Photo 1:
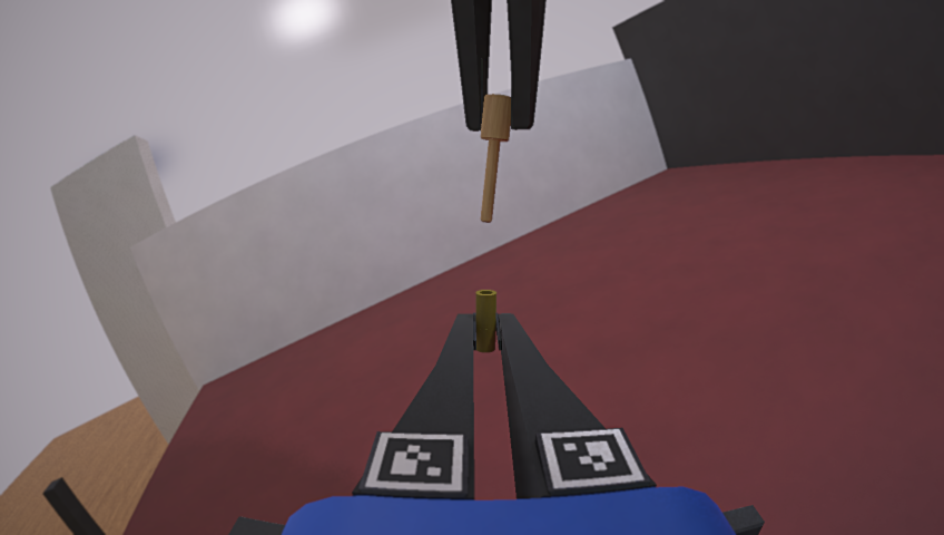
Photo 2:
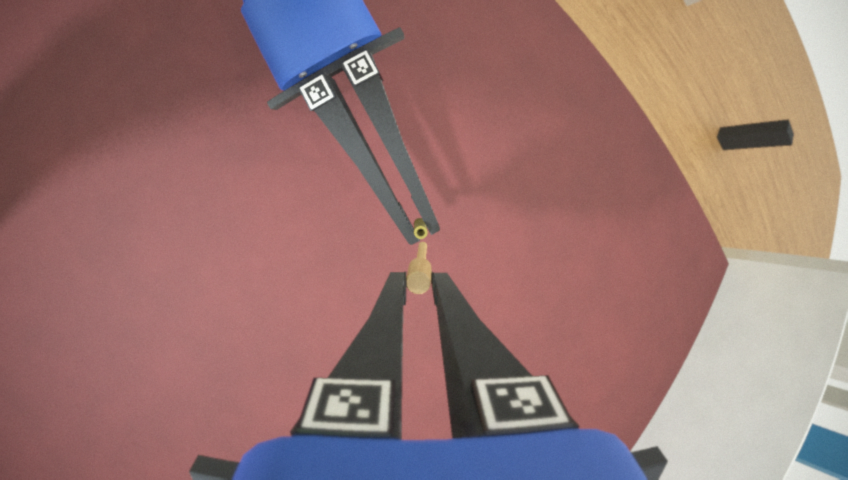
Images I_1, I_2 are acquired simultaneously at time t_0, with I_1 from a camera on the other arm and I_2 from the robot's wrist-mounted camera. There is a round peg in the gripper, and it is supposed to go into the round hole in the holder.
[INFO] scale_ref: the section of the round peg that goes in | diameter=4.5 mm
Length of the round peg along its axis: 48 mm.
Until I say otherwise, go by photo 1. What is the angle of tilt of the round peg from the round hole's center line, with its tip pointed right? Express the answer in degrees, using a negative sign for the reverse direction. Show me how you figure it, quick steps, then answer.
Tip at (486, 222)
30 mm back along its center line: (494, 143)
If it were straight, that would be at (486, 142)
The difference has a component of 8.1 px right
At about 2.69 px/mm, that's 8.1 / 2.69 = 3.0 mm
Its tail end leans asin(3.0 / 30) = 6° that way, so its tip points left
Final answer: -6
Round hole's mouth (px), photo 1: (486, 292)
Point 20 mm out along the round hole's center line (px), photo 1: (486, 242)
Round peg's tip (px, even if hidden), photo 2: (422, 245)
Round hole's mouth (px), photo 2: (420, 232)
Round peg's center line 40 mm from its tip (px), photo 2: (419, 275)
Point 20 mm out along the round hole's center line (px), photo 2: (421, 241)
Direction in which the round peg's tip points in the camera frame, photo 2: [0.04, -0.33, 0.94]
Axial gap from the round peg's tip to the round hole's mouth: 27.6 mm
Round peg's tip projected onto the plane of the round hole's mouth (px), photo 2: (421, 232)
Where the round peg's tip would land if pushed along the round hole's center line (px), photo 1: (485, 292)
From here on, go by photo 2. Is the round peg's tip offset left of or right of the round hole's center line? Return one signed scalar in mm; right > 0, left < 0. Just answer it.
+0.3
